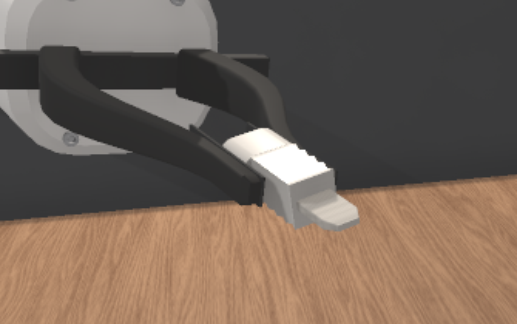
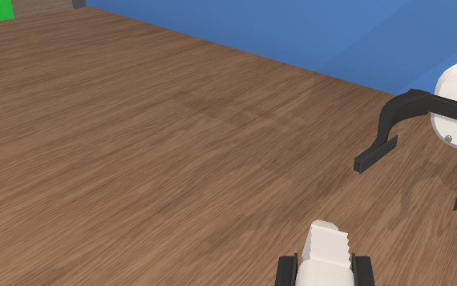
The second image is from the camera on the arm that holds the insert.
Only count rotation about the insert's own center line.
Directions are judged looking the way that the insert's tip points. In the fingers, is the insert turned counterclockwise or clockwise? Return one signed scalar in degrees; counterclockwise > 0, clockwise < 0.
-15.8
